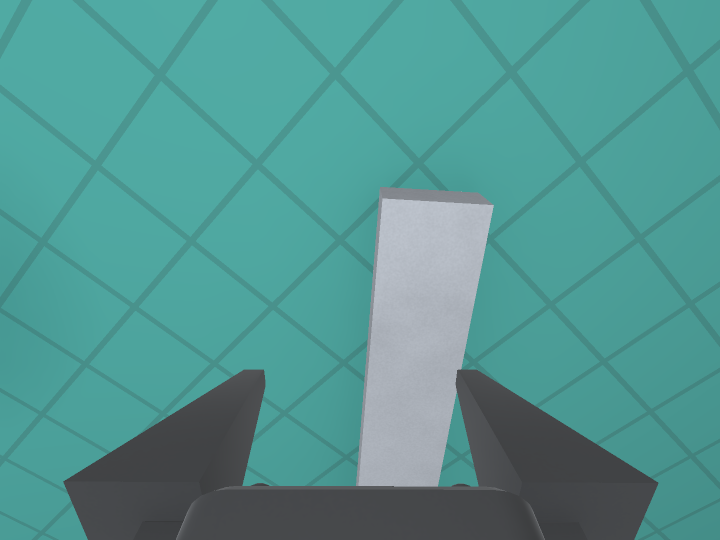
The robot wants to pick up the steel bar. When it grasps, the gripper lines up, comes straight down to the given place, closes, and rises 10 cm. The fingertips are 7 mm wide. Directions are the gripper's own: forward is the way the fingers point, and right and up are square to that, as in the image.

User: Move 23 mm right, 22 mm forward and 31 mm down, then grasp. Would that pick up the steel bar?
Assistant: Yes.
